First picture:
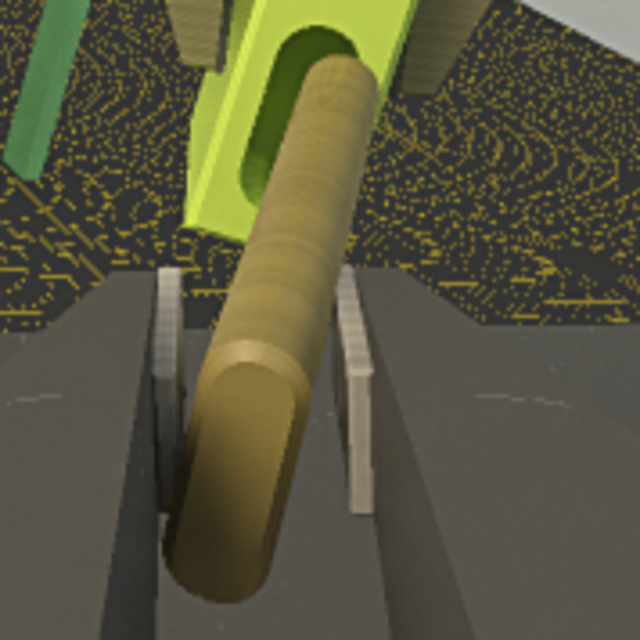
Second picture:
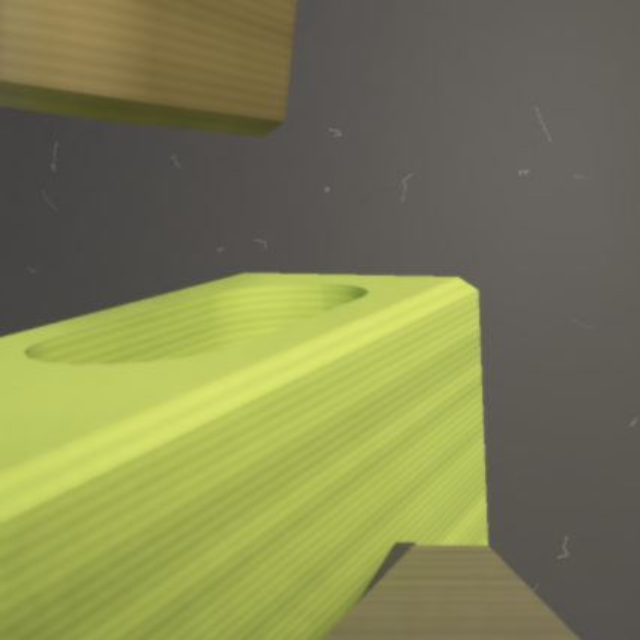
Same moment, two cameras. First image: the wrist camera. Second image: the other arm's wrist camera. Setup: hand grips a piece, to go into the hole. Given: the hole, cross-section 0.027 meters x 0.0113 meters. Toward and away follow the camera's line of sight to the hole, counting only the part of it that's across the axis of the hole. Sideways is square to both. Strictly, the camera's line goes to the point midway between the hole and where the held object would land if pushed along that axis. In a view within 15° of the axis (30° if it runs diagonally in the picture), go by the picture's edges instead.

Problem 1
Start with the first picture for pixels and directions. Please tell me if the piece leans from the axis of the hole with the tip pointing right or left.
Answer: right
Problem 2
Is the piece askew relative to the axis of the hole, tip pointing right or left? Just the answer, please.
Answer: right
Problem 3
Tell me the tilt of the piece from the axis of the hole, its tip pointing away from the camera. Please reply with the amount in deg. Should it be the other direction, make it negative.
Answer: 0
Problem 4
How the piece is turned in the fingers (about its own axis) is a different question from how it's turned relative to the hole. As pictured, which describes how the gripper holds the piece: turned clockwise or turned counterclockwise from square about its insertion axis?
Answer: It's held turned clockwise from square.
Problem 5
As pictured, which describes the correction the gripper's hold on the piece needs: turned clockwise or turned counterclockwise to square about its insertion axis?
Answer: It needs to be turned counterclockwise.
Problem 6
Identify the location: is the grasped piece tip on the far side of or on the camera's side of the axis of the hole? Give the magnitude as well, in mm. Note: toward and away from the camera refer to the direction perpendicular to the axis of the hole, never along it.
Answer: 0.6 mm to the camera's side
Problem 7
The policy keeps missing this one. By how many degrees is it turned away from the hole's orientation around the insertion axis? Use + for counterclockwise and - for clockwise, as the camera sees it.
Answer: 5°
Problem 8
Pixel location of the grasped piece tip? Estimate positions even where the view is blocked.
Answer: (328, 146)
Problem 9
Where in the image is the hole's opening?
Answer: (299, 122)
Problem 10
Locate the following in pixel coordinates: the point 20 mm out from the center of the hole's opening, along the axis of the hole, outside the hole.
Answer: (306, 178)
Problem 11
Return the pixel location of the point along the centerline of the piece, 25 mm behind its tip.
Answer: (304, 229)
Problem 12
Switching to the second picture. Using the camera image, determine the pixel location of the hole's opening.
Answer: (221, 316)
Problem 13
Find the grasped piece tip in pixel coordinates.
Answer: (143, 121)
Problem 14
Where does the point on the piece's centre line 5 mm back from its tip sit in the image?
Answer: (150, 32)
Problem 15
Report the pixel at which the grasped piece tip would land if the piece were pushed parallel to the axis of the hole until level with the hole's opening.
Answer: (164, 320)
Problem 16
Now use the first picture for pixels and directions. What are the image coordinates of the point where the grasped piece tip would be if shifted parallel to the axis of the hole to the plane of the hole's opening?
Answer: (323, 115)
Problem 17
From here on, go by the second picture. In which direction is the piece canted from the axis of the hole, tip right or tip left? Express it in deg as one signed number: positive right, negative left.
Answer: -9
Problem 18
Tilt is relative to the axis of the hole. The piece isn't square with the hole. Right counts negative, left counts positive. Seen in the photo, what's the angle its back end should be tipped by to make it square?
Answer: 9°
